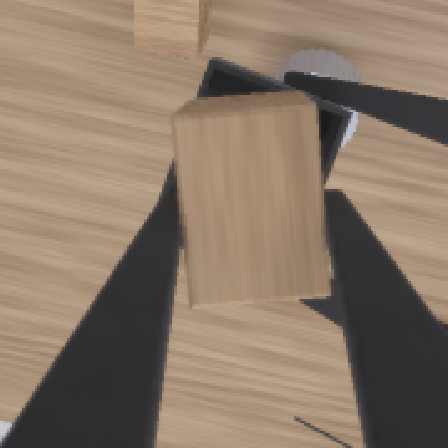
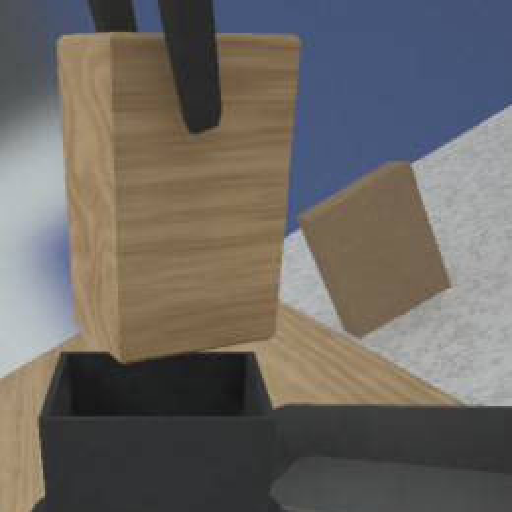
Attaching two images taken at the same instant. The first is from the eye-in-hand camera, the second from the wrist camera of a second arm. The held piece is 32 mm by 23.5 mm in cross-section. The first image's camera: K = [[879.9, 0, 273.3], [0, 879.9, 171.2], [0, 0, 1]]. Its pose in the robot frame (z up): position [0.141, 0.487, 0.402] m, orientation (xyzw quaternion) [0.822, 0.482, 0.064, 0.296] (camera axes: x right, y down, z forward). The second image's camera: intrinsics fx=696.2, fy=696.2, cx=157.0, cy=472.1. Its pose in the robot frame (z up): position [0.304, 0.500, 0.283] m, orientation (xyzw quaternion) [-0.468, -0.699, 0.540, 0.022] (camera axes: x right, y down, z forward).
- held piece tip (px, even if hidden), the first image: x=251, y=167
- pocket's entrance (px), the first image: x=248, y=174
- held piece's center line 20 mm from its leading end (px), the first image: x=251, y=181
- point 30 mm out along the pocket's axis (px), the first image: x=248, y=195
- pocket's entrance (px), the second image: x=157, y=382
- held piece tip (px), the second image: x=172, y=333
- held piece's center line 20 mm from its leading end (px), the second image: x=173, y=226
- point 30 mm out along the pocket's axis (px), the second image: x=157, y=228
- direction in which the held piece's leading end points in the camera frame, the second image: [0.00, 0.86, 0.51]
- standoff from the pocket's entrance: 10.2 mm
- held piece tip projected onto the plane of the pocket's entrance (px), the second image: x=171, y=381
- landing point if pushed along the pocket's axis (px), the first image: x=250, y=162
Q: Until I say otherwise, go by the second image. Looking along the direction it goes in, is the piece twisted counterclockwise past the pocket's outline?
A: Yes.
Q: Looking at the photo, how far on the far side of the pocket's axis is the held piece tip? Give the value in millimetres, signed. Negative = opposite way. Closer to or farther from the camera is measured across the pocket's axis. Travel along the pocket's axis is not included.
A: 0.5
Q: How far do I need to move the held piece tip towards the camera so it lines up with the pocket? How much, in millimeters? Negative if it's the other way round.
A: 0.5
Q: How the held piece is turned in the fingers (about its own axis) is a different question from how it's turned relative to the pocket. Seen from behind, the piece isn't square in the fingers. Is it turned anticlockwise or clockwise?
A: anticlockwise
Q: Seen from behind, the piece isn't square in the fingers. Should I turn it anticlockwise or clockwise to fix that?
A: clockwise
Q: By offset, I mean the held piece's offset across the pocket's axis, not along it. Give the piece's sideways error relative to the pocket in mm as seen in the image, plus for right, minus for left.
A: +2.9 mm
